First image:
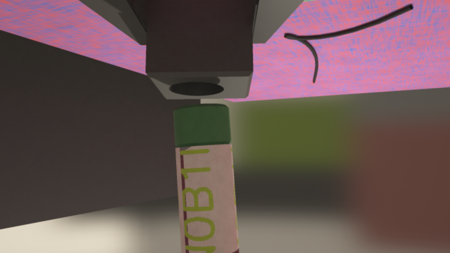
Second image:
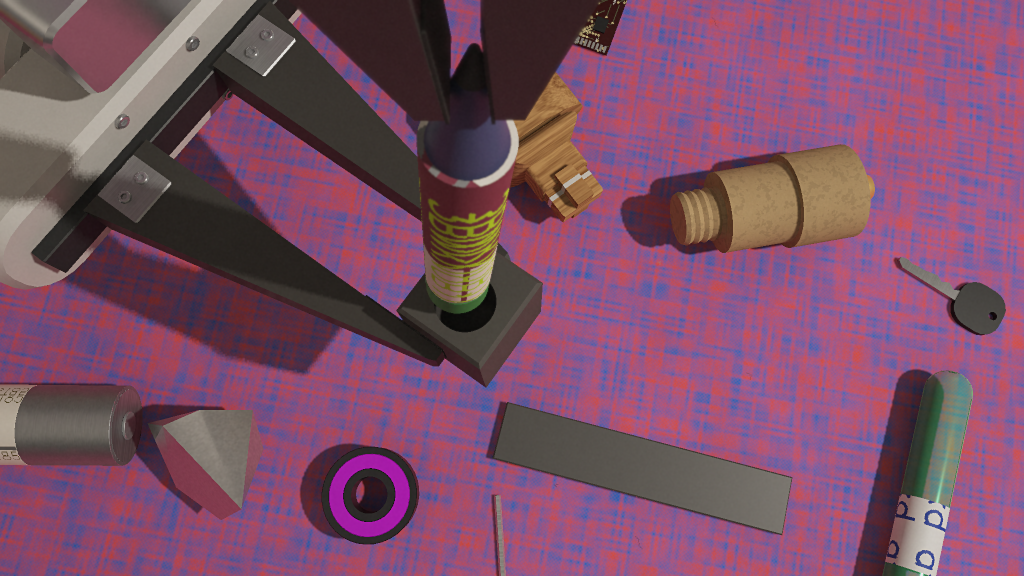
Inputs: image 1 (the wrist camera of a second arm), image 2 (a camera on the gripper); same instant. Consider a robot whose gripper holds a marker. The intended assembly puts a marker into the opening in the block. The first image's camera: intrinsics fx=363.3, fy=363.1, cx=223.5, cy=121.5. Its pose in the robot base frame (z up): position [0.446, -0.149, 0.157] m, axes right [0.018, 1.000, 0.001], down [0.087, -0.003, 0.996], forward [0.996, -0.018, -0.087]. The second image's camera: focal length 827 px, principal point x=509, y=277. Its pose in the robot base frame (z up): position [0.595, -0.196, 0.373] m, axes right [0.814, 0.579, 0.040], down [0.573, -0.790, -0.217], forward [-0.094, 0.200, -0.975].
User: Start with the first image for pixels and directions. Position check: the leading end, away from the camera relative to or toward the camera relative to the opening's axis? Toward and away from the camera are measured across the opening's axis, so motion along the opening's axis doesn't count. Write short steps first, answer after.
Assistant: The first image: leading end at x=201, y=107, opening at x=196, y=89
The second image: leading end at x=457, y=283, opening at x=465, y=301
Let g be the gap along the axis, d the offset away from the first image's camera, and s the offset to the right in the first image
s ≈ 1.5 mm
In the first image it looks 5.7 mm out along the axis: 0.97 g + 0.25 d = 5.7
In the second image it looks 5.5 mm out along the axis: 0.25 g - 0.81 d + 0.52 s = 5.5
Solving: g = 6.8 mm, d = -3.7 mm
Answer: Toward

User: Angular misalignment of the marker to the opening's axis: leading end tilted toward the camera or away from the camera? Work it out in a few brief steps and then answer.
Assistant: If it were straight, the marker would be seen about 78° from end-on
It's seen about 82° from end-on
Its back end leans 82 - 78 = 4° away from the camera, so its leading end points toward the camera
Answer: Toward

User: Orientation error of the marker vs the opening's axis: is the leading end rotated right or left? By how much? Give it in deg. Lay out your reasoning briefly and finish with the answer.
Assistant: Leading end at x=201, y=107
30 mm back along its center line: x=207, y=201
If it were straight, that would be at x=200, y=202
The difference has a component of 6.3 px right
At about 3.22 px/mm, that's 6.3 / 3.22 = 2.0 mm
Its back end leans asin(2.0 / 30) = 4° that way, so its leading end points left
Answer: 4 deg left
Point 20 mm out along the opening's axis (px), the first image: x=196, y=149
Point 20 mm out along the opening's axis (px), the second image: x=459, y=283
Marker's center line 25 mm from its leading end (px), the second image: x=459, y=258
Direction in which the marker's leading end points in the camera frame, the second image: [-0.08, 0.27, 0.96]
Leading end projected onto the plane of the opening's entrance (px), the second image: x=459, y=289
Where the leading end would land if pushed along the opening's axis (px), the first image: x=201, y=86
